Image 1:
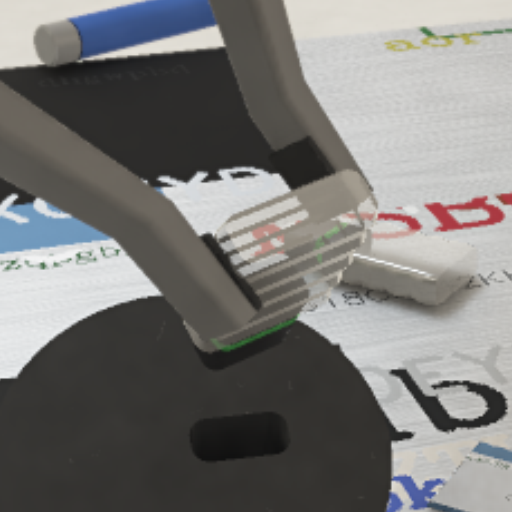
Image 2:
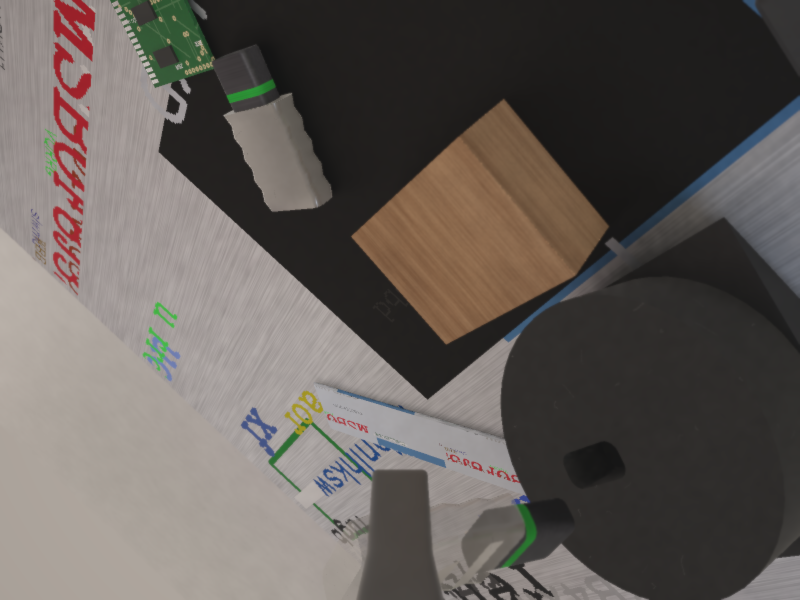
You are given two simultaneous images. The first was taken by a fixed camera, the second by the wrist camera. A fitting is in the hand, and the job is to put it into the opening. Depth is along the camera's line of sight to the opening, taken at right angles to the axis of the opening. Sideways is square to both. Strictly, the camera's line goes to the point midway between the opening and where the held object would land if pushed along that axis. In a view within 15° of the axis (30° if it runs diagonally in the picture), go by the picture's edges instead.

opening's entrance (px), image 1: [239, 436]
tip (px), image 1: [239, 339]
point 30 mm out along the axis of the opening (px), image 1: [249, 340]
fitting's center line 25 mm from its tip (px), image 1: [268, 282]
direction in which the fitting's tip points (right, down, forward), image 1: [-0.24, 0.45, 0.86]
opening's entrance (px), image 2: [592, 465]
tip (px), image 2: [552, 528]
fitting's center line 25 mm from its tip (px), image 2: [455, 546]
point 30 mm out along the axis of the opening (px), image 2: [508, 512]
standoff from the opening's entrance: 20.4 mm
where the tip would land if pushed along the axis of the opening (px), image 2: [607, 494]
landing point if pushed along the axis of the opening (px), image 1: [233, 403]

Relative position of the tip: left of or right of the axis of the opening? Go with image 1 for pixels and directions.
left

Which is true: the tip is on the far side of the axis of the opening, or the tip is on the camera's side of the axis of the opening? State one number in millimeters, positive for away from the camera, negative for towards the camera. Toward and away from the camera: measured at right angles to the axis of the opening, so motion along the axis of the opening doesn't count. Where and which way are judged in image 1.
7.2

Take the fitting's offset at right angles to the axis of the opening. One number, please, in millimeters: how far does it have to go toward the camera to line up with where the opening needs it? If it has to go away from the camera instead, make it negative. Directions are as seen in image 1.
+7.2 mm

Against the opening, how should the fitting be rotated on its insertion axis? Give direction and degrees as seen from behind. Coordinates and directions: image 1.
Clockwise 21°

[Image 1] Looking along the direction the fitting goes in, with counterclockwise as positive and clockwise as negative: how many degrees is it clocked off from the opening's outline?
21°

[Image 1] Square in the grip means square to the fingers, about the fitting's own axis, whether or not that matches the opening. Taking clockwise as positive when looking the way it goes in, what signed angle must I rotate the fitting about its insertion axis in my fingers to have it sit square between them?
-23°

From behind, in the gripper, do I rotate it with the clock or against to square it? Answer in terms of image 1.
against

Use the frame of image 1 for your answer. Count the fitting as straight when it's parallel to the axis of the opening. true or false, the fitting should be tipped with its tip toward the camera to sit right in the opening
true

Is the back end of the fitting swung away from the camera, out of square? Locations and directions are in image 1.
No
